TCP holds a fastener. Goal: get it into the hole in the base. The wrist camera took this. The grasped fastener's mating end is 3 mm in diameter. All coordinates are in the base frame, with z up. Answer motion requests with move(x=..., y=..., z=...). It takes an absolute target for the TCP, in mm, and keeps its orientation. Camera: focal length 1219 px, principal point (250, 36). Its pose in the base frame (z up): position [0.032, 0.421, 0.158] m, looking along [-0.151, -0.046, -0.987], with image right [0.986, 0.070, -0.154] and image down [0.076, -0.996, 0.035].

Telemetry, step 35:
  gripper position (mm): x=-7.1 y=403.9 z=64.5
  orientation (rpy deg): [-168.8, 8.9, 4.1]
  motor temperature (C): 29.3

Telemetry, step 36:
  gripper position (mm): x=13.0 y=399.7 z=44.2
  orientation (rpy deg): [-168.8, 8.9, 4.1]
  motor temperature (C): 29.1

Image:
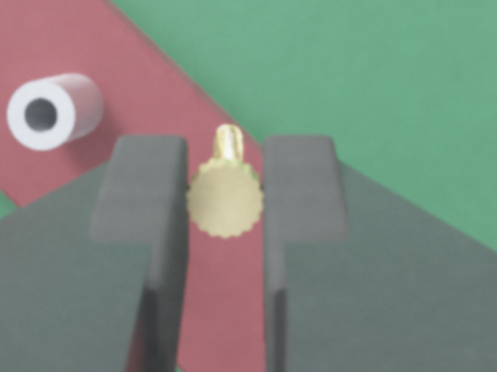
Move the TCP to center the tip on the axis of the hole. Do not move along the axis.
move(x=-11.2, y=399.1, z=44.2)
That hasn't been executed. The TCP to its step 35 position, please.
move(x=-7.1, y=403.9, z=64.5)
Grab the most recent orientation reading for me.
[-168.8, 8.9, 4.1]
